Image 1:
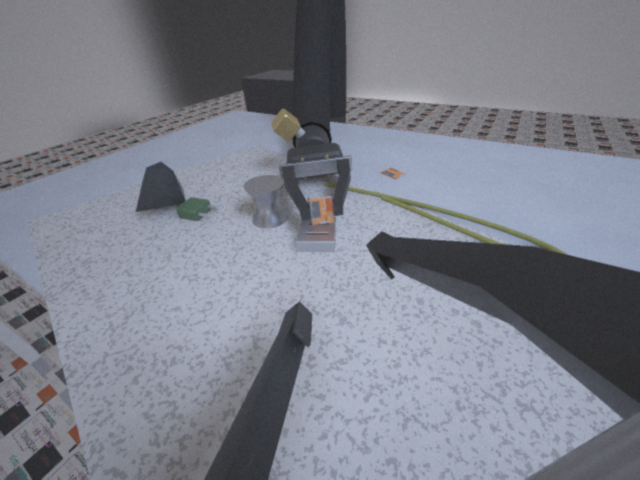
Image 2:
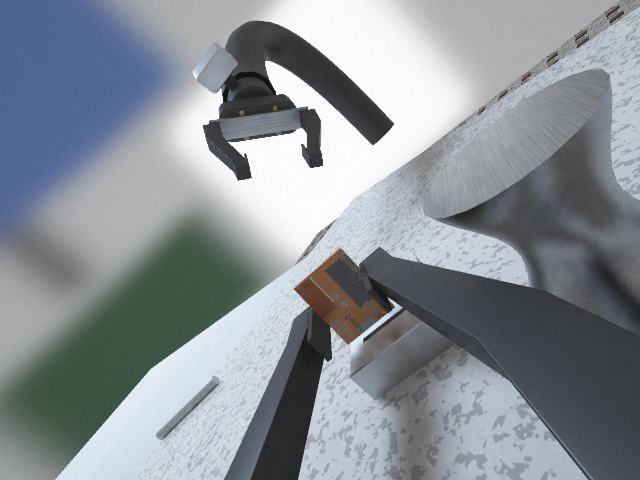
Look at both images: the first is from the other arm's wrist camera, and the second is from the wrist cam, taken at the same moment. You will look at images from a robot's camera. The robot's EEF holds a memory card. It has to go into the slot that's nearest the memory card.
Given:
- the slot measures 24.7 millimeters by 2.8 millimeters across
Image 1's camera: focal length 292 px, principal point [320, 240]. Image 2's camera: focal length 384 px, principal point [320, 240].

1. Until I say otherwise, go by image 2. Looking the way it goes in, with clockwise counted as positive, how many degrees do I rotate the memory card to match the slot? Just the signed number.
+7.9
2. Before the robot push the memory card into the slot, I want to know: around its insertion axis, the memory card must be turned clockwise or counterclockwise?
Clockwise
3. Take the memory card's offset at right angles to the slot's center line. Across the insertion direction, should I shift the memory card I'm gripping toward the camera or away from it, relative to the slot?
I should shift it toward the camera.
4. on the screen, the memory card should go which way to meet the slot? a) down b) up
b
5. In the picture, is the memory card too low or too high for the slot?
It's too low in the picture.
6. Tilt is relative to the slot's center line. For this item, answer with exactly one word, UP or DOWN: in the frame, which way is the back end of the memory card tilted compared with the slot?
UP
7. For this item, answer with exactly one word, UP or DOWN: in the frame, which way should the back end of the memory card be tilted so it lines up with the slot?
DOWN
